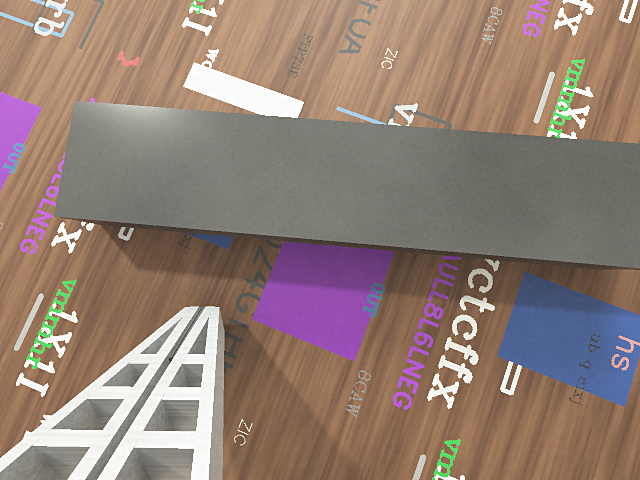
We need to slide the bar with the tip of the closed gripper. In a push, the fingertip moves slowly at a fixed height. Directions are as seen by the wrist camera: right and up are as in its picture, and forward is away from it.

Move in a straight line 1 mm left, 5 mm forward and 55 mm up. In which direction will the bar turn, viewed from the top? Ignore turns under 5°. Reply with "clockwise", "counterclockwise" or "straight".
clockwise

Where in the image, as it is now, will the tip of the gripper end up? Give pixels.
(207, 174)

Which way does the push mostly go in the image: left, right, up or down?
up
